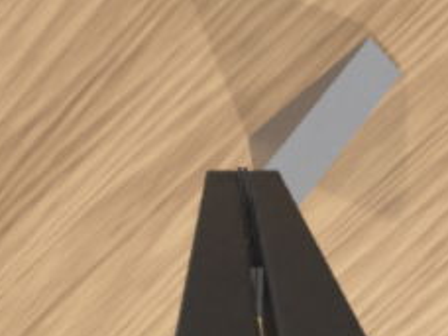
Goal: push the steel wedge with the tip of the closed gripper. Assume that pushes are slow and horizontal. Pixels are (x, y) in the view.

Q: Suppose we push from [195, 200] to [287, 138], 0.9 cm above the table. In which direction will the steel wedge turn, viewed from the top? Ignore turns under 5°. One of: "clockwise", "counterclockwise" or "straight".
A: straight

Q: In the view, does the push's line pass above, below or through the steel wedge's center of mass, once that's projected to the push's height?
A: Through it

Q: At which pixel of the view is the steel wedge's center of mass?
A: [310, 131]

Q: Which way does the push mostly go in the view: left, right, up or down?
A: right
